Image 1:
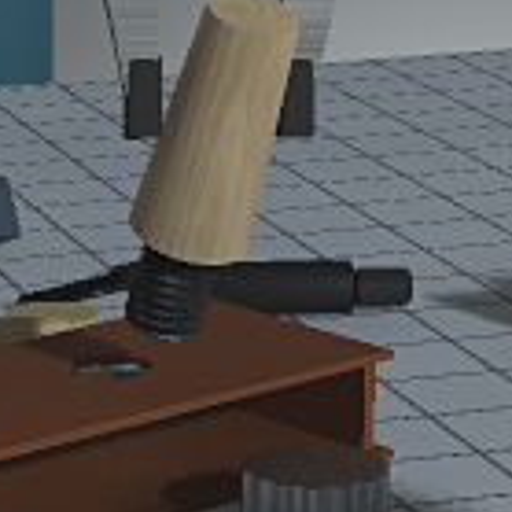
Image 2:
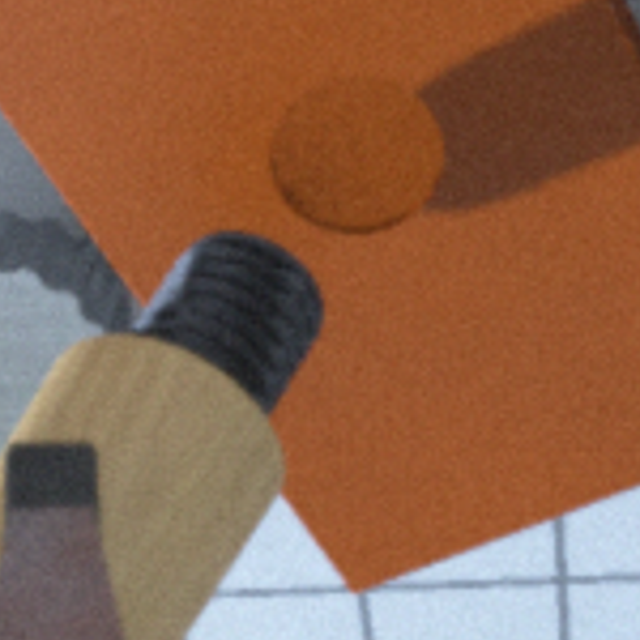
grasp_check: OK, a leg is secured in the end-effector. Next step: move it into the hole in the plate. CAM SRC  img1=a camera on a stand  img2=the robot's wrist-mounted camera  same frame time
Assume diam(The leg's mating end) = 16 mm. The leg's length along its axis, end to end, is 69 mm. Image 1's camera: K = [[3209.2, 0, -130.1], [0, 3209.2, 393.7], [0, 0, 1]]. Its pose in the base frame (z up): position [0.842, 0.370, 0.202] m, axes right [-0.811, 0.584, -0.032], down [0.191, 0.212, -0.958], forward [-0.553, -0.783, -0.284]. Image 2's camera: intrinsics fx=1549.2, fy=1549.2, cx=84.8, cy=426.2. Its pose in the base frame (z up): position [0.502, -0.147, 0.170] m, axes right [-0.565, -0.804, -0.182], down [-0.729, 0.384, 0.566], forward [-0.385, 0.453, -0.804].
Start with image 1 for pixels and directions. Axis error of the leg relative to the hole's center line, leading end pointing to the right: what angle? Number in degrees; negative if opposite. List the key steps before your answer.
Leading end at (161, 321)
50 mm back along its center line: (226, 102)
If it were straight, that would be at (160, 71)
The difference has a component of 65.4 px to the right
At about 5.27 px/mm, that's 65.4 / 5.27 = 12.4 mm
Its tail end leans asin(12.4 / 50) = 14° that way, so its leading end points to the left
Answer: -14
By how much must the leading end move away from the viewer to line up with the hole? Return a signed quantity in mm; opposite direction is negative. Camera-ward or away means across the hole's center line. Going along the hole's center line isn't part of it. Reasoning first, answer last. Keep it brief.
Image 1: leading end at (161, 321), hole at (109, 367)
Image 2: leading end at (253, 289), hole at (355, 157)
Let g be the gap along the axis, d the offset away from image 1's camera, and s the offset to the right in image 1
s ≈ 10.5 mm
In image 1 it looks 8.8 mm out along the axis: 0.96 g + 0.28 d = 8.8
In image 2 it looks -8.7 mm across the axis (right is positive): 1.0 d - 0.1 s = -8.7
Solving: g = 11.4 mm, d = -7.6 mm
Answer: 7.6
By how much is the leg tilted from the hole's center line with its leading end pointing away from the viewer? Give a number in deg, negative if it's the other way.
16
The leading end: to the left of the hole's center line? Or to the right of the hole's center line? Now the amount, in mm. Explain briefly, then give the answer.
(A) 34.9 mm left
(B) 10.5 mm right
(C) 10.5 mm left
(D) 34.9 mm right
Leading end at (161, 321), hole at (109, 367)
Gap along the axis ≈ 11.4 mm
Pushed straight in, it lands at (162, 377)
Its miss has a component of 53.0 px to the right
Scale that way ≈ 5.03 px/mm
Offset = 53.0 / 5.03 = 10.5 mm
Answer: B
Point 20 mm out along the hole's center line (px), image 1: (107, 270)
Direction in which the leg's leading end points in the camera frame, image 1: [-0.20, 0.82, 0.54]
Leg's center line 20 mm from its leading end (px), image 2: (169, 425)
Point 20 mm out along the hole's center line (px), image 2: (346, 251)
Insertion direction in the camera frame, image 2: [0.18, -0.57, 0.80]
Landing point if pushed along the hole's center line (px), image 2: (264, 236)
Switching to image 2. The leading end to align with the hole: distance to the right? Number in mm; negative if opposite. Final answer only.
8.1
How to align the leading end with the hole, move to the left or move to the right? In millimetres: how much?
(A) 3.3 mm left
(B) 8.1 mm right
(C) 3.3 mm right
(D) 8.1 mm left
B
